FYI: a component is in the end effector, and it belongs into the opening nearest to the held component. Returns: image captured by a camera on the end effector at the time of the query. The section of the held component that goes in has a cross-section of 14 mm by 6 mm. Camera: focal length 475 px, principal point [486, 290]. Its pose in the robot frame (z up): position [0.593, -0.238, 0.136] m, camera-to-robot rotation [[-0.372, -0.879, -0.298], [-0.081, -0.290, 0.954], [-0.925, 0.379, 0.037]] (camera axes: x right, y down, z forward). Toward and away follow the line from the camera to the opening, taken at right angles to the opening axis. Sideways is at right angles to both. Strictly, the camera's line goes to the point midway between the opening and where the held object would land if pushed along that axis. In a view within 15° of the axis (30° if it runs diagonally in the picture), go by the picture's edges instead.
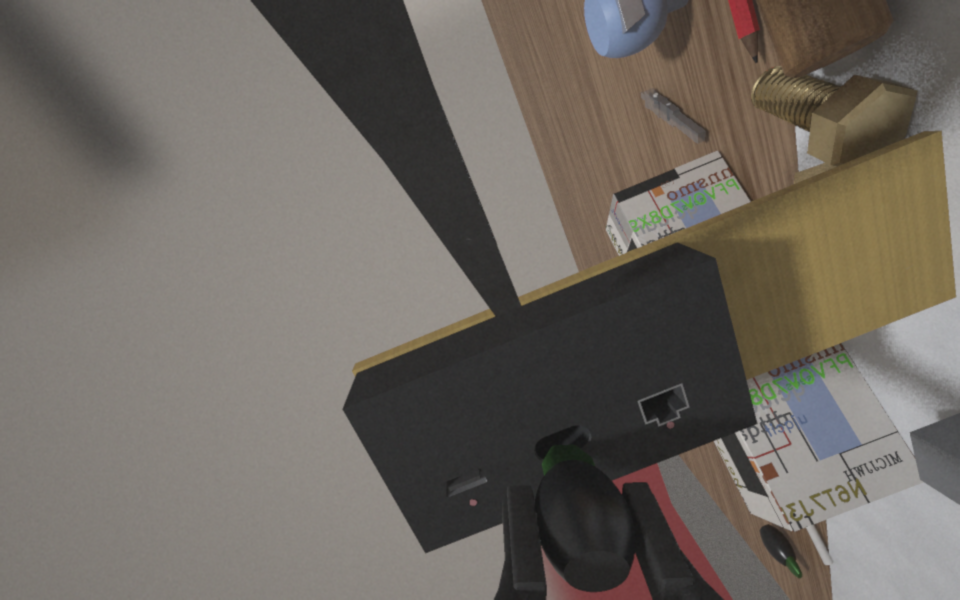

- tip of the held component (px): [564, 450]
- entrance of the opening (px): [562, 443]
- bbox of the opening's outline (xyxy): [536, 426, 589, 460]
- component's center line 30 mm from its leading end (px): [586, 534]
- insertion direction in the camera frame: [-0.08, -0.29, 0.95]
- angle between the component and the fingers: 0°
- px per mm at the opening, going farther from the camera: 3.0
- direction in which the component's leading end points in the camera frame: [-0.01, -0.31, 0.95]

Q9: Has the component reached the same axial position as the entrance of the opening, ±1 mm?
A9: yes
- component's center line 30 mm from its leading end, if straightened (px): [595, 532]
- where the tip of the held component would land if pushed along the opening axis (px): [563, 449]
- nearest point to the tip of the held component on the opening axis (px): [563, 444]

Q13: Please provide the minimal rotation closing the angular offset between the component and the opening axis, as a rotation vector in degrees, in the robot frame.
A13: [4, 0, 0]

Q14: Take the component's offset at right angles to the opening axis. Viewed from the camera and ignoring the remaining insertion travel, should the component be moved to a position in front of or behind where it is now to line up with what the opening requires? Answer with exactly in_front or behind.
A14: in_front

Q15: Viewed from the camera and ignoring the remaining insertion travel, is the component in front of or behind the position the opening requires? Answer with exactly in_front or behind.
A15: behind

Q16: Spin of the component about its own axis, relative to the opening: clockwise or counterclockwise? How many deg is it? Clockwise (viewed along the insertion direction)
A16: clockwise, 20°

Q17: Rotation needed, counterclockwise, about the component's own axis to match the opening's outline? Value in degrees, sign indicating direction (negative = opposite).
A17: 20

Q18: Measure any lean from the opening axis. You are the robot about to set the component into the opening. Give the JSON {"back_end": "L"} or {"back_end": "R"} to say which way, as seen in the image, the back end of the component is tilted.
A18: {"back_end": "L"}

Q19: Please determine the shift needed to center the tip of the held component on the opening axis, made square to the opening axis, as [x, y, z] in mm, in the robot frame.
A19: [1.8, 0.0, -0.3]
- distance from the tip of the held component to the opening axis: 1.8 mm
